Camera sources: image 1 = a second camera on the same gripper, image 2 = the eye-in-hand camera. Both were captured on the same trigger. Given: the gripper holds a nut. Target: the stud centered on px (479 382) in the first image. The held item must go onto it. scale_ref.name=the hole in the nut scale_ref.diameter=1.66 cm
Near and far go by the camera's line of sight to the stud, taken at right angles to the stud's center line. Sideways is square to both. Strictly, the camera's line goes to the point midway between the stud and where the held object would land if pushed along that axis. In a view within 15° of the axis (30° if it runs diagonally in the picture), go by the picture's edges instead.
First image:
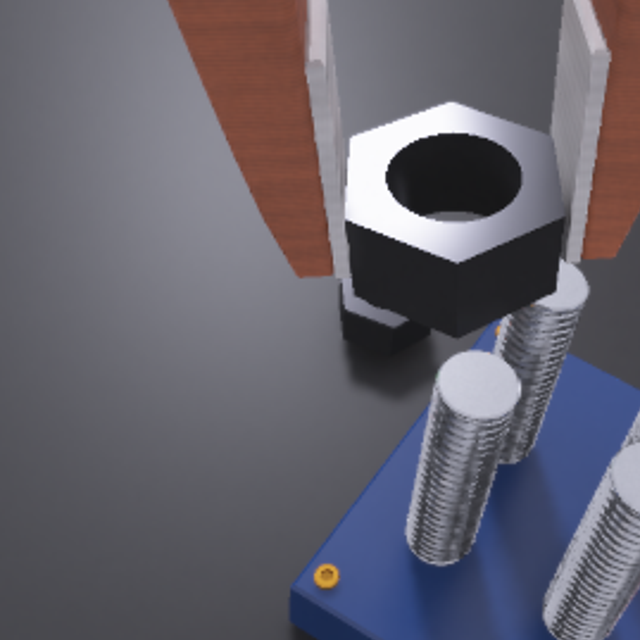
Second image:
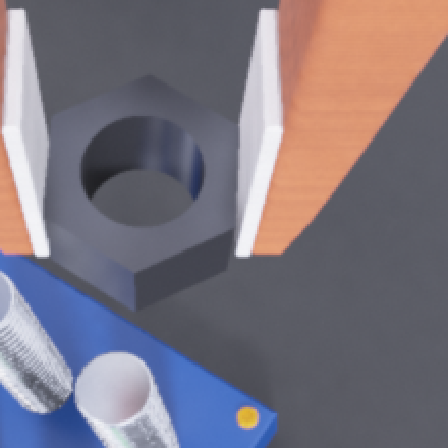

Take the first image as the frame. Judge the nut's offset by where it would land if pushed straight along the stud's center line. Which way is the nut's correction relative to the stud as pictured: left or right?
Right
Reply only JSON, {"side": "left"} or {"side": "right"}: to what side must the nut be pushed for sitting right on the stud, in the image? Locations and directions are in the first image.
{"side": "right"}
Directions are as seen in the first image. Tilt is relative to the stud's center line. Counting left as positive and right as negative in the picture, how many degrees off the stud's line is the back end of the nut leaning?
8°
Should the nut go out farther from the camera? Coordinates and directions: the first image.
Yes
